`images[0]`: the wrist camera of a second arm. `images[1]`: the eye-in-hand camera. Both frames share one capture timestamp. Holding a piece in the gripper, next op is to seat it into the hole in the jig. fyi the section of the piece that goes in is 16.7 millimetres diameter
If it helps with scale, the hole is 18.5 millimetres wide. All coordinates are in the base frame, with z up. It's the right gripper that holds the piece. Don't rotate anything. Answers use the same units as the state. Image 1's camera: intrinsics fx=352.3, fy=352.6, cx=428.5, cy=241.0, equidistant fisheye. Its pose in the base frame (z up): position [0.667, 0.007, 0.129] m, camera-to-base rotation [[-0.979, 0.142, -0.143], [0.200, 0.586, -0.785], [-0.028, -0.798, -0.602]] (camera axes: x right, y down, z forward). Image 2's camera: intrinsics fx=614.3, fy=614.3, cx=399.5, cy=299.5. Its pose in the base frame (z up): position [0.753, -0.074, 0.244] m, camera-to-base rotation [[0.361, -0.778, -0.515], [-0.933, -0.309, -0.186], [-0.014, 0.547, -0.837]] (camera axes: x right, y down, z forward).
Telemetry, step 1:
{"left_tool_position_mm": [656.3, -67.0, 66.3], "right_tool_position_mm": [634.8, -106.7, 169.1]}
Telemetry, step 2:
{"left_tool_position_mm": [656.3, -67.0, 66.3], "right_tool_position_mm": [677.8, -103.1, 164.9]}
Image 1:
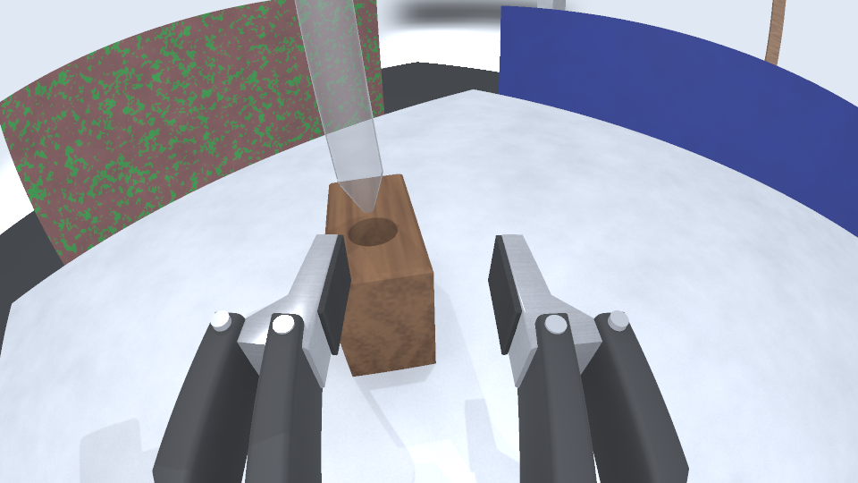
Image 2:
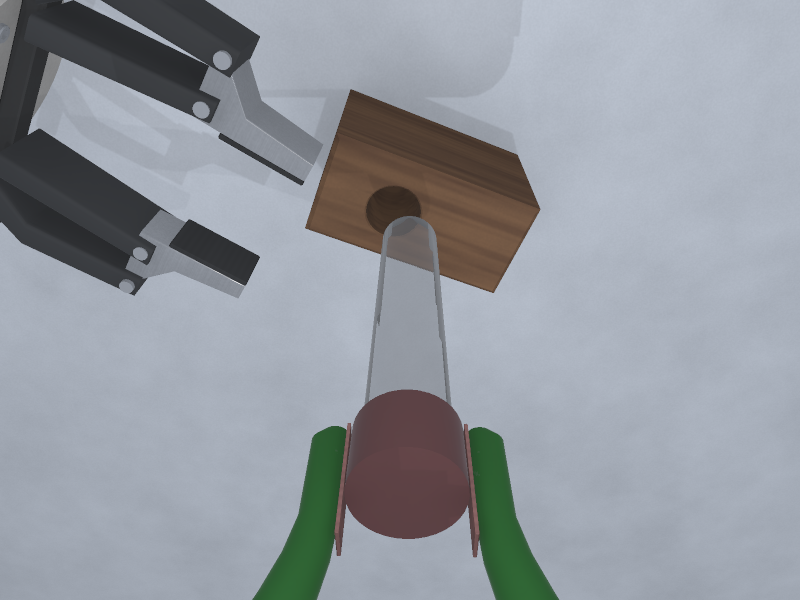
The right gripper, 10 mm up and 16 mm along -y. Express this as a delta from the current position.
[0.0, -16.0, 10.0]

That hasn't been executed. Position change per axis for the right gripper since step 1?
[43.0, 3.6, -4.2]

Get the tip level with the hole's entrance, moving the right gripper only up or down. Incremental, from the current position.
[0.0, 0.0, -5.5]
